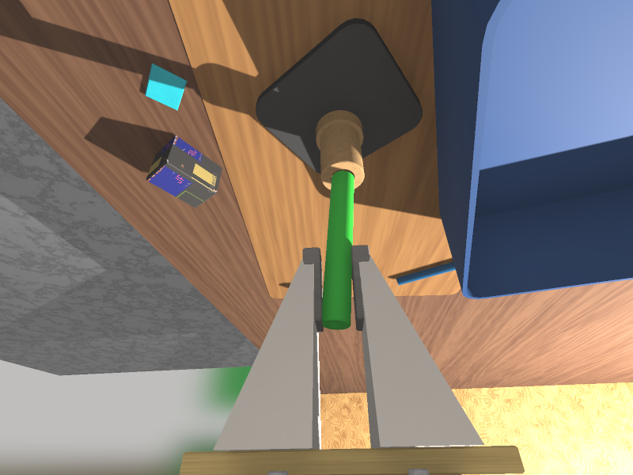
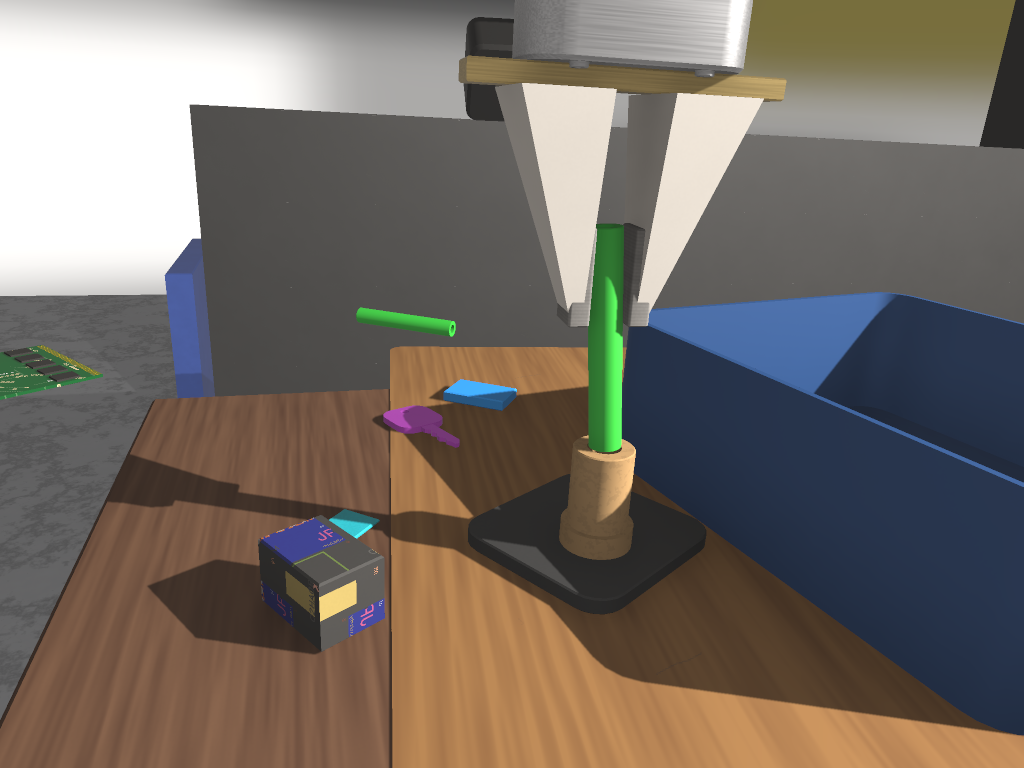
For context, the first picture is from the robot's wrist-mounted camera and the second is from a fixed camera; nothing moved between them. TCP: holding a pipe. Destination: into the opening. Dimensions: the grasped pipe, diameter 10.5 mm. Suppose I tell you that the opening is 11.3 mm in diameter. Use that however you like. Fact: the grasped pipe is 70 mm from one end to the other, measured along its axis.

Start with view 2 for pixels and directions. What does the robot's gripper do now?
Swing the pipe's tail end 5.0 deg right, pivoting on its tip. Then slide it straight in.
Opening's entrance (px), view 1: (342, 178)
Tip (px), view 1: (342, 178)
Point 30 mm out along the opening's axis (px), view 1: (346, 230)
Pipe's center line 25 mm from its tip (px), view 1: (340, 221)
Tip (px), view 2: (604, 445)
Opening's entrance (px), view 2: (604, 446)
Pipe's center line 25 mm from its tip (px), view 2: (605, 372)
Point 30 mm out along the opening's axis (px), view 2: (613, 358)
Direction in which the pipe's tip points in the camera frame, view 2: [0.04, 0.94, 0.35]
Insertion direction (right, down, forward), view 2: [-0.05, 0.94, 0.33]
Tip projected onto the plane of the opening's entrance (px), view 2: (604, 446)
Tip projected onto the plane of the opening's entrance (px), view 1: (342, 178)

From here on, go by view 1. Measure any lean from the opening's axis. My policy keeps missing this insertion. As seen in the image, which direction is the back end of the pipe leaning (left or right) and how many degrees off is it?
Left, 5.3 degrees

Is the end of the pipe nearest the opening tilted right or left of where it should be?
right
